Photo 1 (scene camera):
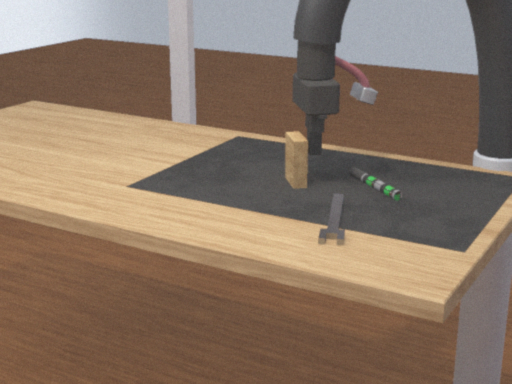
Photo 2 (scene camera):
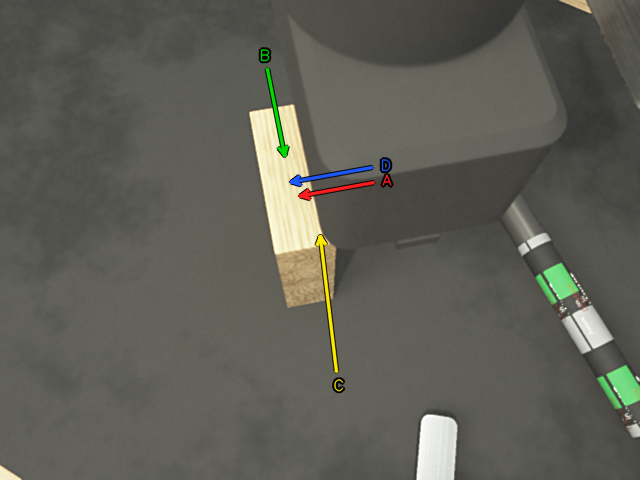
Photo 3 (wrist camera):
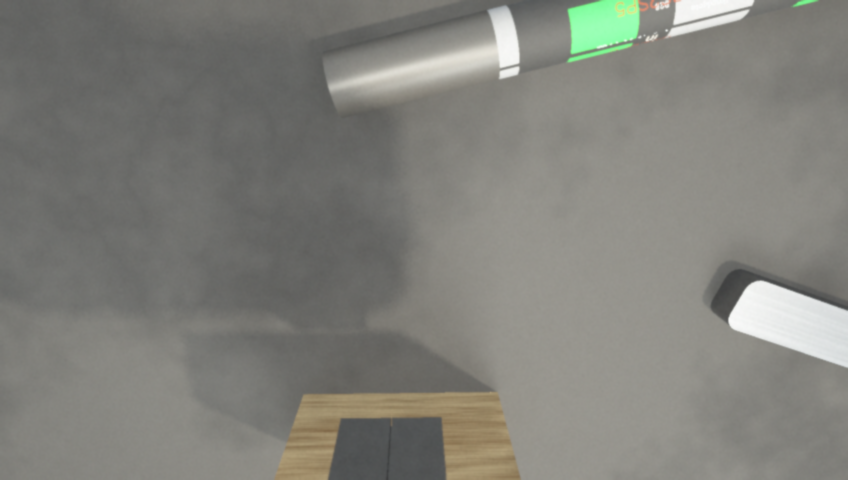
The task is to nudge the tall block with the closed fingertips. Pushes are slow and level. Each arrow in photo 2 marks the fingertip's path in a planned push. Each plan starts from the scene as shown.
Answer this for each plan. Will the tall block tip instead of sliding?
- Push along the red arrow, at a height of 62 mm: Yes
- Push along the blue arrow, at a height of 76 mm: Yes
